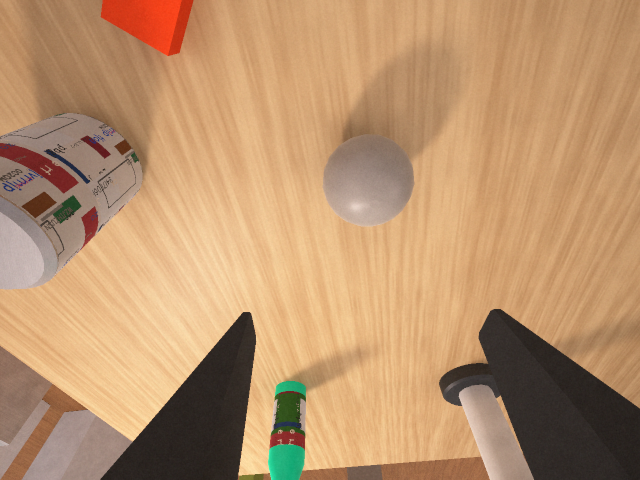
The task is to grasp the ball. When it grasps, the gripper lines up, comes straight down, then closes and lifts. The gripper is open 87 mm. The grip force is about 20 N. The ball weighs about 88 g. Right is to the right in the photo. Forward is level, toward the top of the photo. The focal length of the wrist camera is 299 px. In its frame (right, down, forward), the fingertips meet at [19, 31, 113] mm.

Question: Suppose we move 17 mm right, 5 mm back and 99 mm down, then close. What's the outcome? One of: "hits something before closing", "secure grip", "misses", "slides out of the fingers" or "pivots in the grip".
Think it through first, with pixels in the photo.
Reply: Open fingertips: [306, 203] and [439, 202]
Their height above the table: 63 mm
Way in: clear.
The fingers overlap it by 2 mm from their tips.
They meet a corner or a slope.
That's too steep for friction to hold.
Answer: slides out of the fingers

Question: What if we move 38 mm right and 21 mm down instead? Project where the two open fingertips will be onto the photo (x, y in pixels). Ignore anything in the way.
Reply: [349, 283] and [548, 281]

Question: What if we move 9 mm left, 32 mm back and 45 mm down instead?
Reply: [257, 295] and [412, 293]

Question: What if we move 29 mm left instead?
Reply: [175, 326] and [407, 323]

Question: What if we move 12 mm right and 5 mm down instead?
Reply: [286, 314] and [508, 311]
